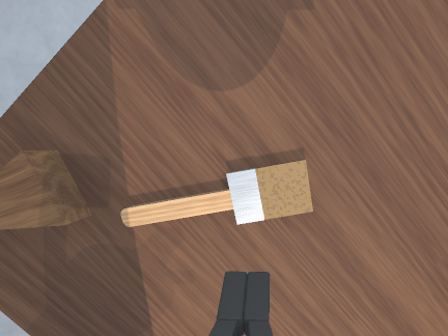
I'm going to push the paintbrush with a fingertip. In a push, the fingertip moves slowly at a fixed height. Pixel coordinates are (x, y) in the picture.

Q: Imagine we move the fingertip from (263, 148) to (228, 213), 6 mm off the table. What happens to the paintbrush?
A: It slides, and turns clockwise by about 10° (seen from above).
